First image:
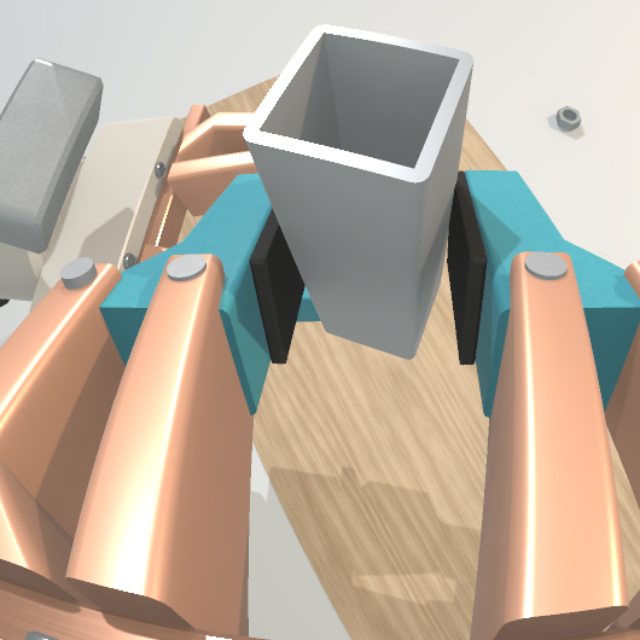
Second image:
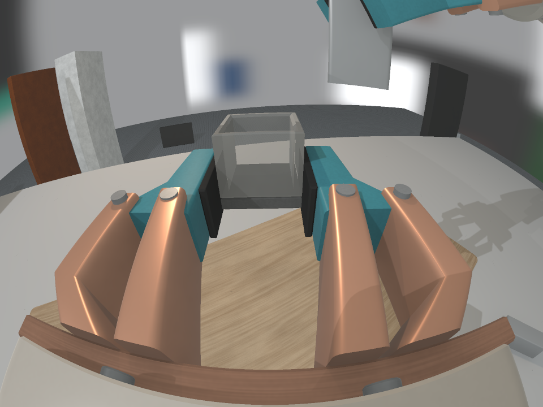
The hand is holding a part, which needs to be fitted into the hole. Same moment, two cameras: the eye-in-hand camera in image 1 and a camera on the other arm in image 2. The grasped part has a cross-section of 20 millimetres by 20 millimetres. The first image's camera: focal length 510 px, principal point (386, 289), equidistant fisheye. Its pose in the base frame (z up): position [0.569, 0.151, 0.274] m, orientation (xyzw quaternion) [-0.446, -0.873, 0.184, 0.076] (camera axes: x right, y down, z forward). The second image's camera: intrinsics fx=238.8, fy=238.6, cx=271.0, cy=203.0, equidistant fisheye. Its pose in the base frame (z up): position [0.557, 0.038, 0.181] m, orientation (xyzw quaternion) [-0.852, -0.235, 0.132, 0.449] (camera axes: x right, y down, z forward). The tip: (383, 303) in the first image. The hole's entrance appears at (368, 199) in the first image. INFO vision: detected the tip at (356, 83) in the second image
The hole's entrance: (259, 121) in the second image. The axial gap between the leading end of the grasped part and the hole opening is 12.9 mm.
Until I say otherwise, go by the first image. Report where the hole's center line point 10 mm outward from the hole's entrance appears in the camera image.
(365, 177)
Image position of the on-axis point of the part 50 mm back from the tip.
(368, 151)
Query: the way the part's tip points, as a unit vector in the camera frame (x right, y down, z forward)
[0.03, 0.40, 0.92]
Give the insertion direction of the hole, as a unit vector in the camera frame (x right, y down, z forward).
[0.03, 0.40, 0.92]
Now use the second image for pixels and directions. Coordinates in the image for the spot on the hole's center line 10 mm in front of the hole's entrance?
(258, 91)
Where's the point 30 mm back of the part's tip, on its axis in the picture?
(358, 2)
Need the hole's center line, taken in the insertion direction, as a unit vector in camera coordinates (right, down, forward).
[0.02, 0.83, 0.56]
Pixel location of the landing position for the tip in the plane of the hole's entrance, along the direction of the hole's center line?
(353, 117)
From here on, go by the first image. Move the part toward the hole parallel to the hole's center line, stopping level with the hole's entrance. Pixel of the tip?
(385, 323)
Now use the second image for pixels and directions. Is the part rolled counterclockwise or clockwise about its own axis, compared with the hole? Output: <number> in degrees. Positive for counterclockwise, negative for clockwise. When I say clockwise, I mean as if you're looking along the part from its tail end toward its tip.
-15
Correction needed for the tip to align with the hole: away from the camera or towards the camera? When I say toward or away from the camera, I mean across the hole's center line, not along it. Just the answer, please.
Towards
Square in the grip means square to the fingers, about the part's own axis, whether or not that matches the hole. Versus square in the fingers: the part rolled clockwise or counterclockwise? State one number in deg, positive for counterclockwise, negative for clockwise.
-19
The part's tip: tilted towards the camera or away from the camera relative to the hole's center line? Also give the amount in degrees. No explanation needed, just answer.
0°
